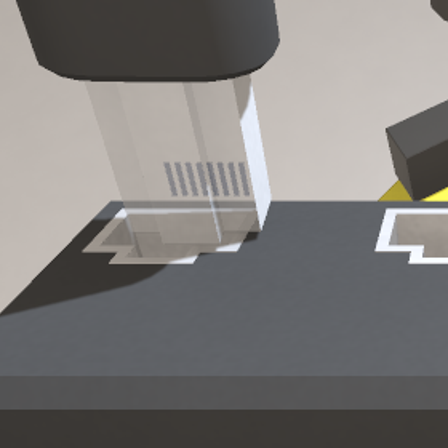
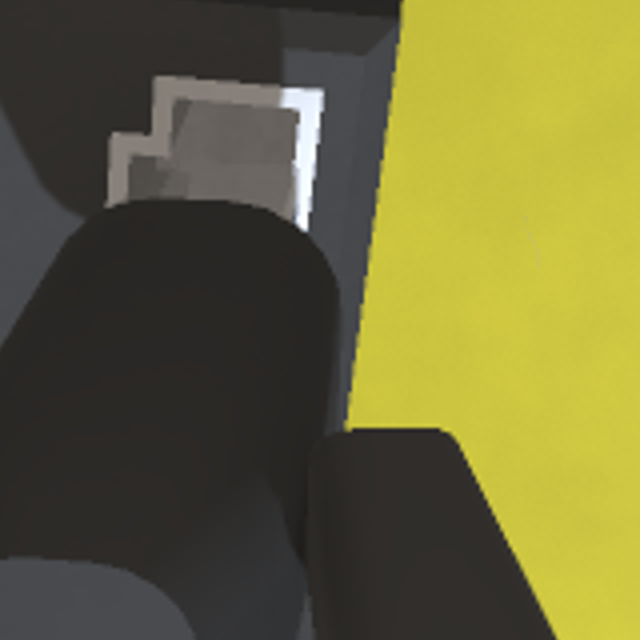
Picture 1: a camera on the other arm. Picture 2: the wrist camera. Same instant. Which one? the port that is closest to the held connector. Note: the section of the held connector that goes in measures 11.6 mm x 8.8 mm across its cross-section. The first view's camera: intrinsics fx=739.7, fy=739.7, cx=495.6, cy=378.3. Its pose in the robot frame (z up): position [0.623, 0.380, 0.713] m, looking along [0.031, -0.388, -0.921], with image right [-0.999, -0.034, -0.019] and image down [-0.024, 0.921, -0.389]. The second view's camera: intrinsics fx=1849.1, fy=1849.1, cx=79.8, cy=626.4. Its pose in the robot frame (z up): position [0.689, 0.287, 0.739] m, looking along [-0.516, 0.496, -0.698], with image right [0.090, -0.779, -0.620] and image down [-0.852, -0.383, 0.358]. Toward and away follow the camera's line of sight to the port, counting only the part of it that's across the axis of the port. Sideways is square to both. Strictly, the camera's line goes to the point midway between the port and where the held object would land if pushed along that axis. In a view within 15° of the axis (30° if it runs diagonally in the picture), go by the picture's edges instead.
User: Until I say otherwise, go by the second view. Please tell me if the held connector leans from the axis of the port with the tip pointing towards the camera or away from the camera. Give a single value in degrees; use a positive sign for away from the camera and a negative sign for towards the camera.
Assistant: -3
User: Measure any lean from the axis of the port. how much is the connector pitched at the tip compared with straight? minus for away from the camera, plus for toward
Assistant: +3°
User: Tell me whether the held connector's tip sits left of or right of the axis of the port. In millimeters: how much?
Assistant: 1.3 mm right
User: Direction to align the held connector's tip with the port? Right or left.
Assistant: left
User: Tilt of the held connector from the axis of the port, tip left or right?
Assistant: right
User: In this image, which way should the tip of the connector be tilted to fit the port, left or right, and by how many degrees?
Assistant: Left, 3 degrees
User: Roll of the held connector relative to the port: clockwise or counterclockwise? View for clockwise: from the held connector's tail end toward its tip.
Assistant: counterclockwise
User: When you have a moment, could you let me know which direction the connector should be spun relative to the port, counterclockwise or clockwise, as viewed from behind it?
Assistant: Clockwise
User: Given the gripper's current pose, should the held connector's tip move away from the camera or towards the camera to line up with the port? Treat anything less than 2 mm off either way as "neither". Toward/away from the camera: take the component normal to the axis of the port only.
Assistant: towards
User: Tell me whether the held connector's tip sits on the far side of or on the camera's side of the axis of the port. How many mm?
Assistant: 2.5 mm to the far side
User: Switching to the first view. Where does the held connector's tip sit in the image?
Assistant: (205, 216)
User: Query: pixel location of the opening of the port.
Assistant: (176, 229)
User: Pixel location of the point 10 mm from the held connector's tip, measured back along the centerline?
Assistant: (180, 113)
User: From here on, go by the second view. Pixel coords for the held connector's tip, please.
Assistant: (237, 263)
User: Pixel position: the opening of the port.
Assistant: (226, 210)
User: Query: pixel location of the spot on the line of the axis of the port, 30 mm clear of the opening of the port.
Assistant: (163, 430)
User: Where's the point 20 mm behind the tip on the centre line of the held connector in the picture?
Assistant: (177, 417)
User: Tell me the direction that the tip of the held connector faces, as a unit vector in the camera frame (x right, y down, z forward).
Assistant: [0.21, -0.53, 0.82]
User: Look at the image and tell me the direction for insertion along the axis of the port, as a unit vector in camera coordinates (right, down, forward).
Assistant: [0.16, -0.50, 0.85]
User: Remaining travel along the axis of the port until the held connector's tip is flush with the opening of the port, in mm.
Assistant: 0.9 mm
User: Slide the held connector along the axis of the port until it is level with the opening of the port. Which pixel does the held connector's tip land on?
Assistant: (238, 258)
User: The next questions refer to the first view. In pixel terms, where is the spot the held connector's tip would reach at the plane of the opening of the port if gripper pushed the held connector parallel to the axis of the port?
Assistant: (207, 225)
